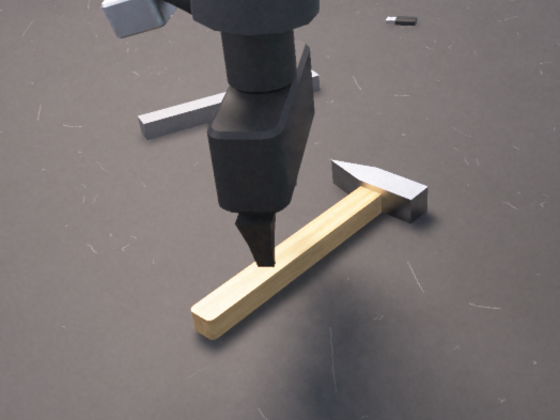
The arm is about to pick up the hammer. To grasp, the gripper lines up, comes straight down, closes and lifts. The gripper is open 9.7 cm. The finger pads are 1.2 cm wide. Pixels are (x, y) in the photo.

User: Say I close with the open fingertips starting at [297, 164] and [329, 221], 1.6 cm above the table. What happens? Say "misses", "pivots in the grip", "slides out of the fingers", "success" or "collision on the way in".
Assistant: collision on the way in
